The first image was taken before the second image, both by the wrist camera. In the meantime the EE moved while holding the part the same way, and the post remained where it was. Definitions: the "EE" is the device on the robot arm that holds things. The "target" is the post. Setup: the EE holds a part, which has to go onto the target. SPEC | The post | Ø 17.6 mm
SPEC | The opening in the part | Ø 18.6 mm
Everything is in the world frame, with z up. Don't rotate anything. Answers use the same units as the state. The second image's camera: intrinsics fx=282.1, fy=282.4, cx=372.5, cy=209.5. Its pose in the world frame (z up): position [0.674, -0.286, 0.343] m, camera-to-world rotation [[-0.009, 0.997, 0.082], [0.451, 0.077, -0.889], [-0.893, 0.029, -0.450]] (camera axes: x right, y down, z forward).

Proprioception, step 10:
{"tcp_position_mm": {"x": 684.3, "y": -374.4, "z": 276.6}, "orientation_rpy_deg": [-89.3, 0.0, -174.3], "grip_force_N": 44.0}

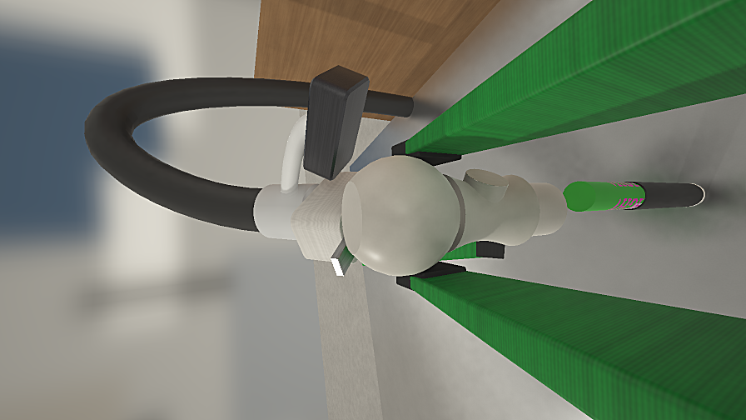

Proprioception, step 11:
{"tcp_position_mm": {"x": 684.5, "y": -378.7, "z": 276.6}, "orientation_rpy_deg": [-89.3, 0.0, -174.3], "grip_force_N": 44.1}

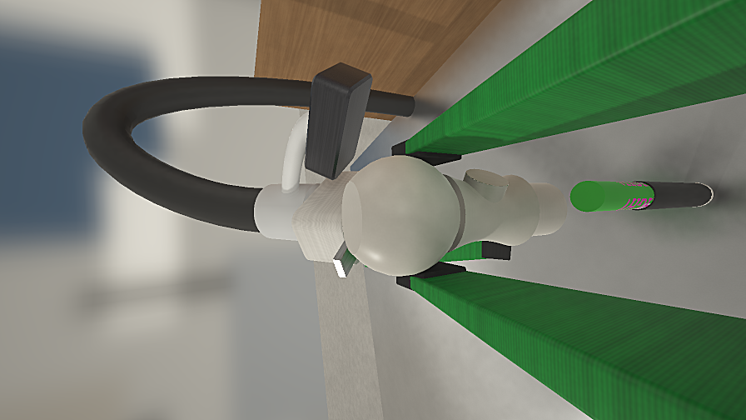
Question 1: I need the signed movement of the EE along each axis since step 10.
{"x": 0.2, "y": -4.3, "z": 0.0}
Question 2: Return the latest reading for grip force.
44.1 N
